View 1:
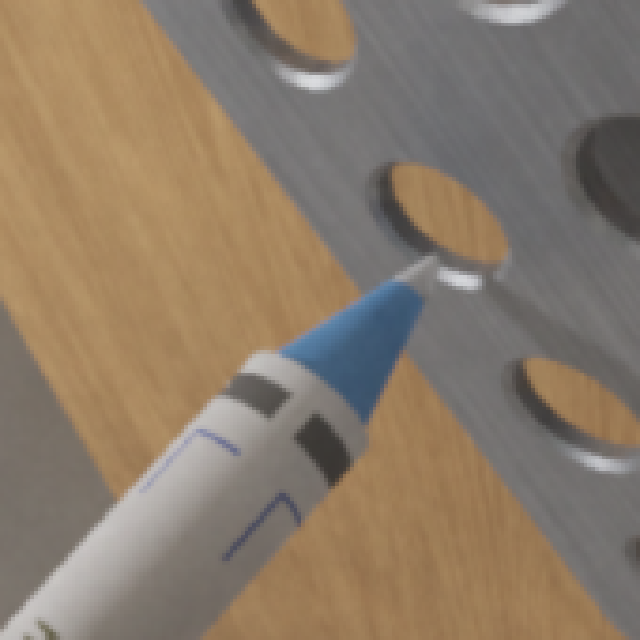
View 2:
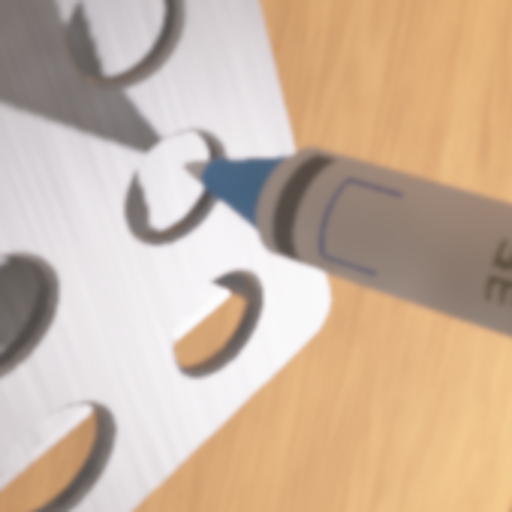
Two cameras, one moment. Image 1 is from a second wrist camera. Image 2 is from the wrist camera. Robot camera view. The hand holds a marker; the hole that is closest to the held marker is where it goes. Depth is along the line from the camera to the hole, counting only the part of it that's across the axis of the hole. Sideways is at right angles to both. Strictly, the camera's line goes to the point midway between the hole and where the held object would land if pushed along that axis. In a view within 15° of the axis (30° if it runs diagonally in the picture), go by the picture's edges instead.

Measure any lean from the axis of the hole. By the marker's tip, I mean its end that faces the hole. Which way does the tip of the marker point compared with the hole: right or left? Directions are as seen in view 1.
Left
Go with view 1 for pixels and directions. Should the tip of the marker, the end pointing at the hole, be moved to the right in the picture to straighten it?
Yes
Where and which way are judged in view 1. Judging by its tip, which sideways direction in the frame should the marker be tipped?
Right
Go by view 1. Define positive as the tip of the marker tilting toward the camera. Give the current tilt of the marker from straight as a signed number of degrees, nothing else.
3
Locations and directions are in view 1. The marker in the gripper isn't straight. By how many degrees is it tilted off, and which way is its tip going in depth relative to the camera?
3°, tip toward the camera
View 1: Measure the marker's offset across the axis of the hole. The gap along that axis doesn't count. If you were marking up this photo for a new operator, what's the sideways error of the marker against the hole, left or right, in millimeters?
Right, 2.8 mm
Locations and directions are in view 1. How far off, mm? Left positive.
-2.8 mm
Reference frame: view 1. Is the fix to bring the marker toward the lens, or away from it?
Toward the lens, 2.9 mm.
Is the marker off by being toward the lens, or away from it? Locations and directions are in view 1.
Away from the lens, 2.9 mm.
